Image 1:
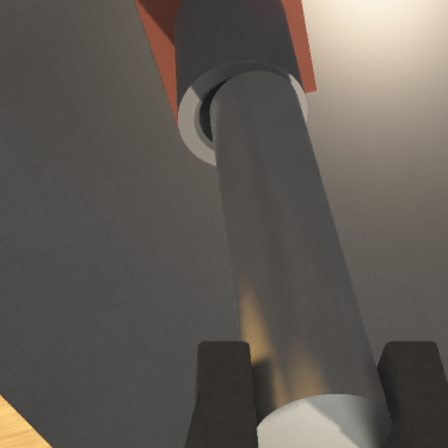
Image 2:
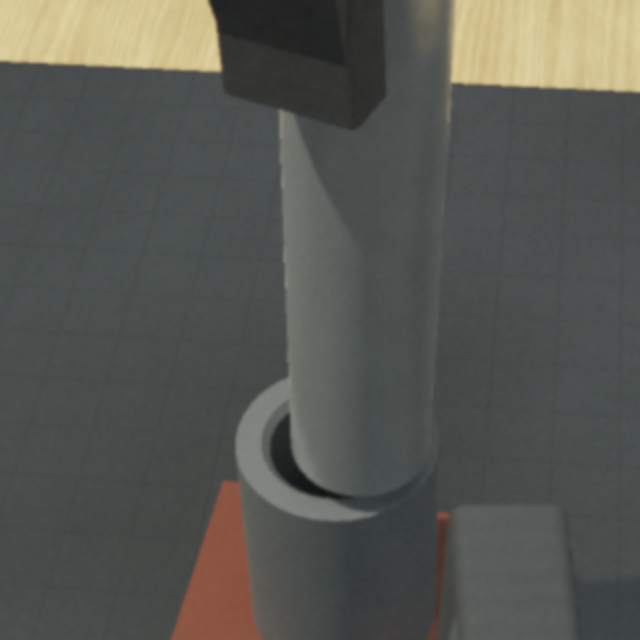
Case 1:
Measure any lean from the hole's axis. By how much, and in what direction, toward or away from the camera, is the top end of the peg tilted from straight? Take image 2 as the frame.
2° toward the camera
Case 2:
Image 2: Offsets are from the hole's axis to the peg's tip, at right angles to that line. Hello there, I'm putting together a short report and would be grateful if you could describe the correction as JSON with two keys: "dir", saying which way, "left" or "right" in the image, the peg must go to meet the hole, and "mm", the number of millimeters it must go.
{"dir": "left", "mm": 4.0}
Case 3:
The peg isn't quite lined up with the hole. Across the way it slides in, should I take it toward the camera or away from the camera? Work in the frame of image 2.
away
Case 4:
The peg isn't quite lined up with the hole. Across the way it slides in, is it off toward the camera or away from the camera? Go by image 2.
toward
